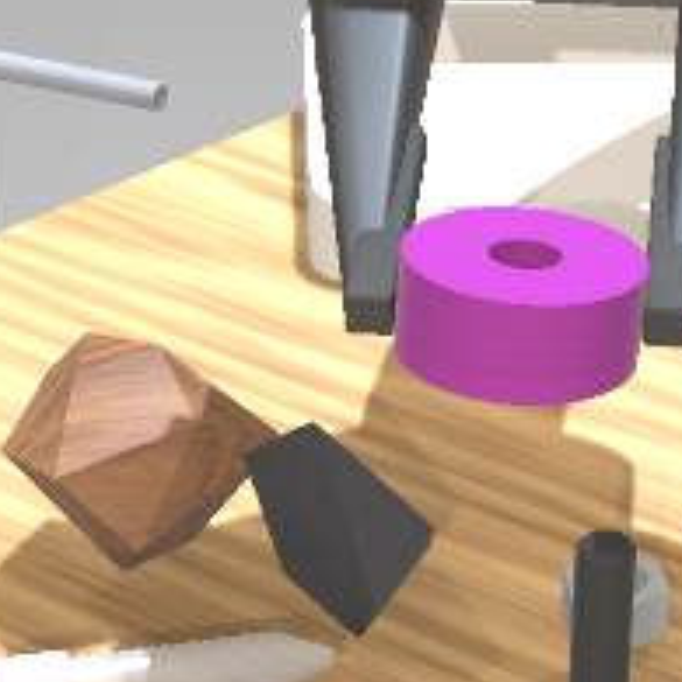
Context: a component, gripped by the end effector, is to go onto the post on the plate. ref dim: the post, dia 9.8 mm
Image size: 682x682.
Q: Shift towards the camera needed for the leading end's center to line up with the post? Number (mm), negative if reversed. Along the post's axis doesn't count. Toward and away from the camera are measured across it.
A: -3.9
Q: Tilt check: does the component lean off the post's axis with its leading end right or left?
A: Left
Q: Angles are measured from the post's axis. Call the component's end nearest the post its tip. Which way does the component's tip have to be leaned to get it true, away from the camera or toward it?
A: Away
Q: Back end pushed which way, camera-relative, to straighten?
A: Toward the camera.
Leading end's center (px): (515,351)
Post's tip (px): (606,540)
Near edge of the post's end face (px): (606,552)
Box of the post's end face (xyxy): [582, 529, 629, 552]
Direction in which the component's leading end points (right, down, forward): [-0.12, 0.96, 0.27]
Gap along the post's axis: 34.7 mm
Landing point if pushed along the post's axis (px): (507,550)
